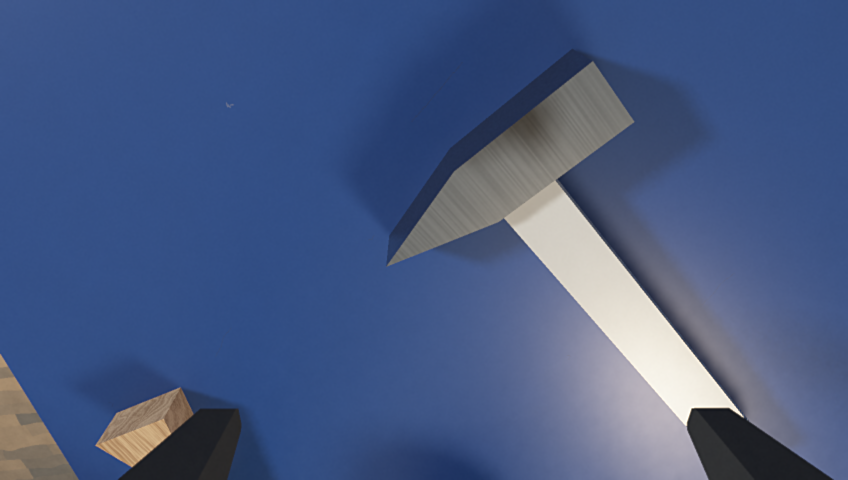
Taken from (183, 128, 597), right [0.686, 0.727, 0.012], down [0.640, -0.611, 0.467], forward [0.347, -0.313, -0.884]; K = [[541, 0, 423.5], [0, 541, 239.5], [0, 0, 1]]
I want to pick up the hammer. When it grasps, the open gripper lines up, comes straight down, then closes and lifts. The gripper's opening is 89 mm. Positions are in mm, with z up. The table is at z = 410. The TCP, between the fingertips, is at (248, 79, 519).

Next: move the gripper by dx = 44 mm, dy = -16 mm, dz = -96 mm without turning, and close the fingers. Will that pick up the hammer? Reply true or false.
false

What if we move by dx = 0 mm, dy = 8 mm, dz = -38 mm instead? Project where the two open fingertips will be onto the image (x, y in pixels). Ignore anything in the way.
(302, 286) and (649, 287)

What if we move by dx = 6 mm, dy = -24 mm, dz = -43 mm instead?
(248, 357) and (559, 357)

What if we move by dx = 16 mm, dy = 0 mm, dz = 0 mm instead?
(303, 456) and (730, 455)
